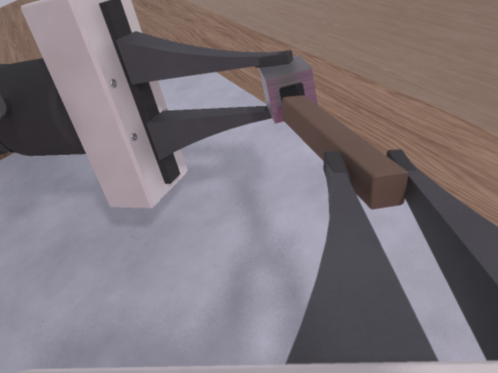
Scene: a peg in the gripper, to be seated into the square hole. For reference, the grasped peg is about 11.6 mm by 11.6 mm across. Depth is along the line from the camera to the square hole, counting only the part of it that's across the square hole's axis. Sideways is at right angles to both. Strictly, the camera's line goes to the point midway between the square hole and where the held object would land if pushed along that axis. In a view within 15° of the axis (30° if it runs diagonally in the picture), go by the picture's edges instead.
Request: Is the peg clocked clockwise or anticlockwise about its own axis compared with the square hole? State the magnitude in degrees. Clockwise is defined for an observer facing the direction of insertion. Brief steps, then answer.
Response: Across its leading end, its midline runs from [293, 118] to [293, 96]
Matched to the square hole, that would run from [295, 118] to [291, 97]
So it's rolled about 11° clockwise
=> 11° clockwise
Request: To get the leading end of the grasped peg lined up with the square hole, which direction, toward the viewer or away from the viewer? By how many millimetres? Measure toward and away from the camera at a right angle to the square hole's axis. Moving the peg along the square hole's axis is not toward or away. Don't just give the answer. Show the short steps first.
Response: Leading end at [293, 108], square hole at [292, 96]
Gap along the axis ≈ 7.1 mm
Pushed straight in, it lands at [291, 103]
Its miss has a component of 4.7 px away from the viewer
Scale that way ≈ 1.93 px/mm
Offset = 4.7 / 1.93 = 2.4 mm
=> 2.4 mm toward
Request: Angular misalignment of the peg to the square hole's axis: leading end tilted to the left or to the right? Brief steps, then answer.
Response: Leading end at [293, 108]
50 mm back along its center line: [335, 144]
If it were straight, that would be at [318, 149]
The difference has a component of 17.3 px to the right
At about 2.69 px/mm, that's 17.3 / 2.69 = 6.4 mm
Its rear end leans asin(6.4 / 50) = 7° that way, so its leading end points to the left
=> left
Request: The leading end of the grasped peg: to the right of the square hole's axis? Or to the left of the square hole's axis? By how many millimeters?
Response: 2.4 mm left
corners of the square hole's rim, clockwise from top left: [278, 88], [302, 81], [306, 105], [283, 111]
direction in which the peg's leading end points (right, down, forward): [-0.23, -0.44, 0.87]
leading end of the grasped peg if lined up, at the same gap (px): [295, 101]
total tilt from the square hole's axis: 8°
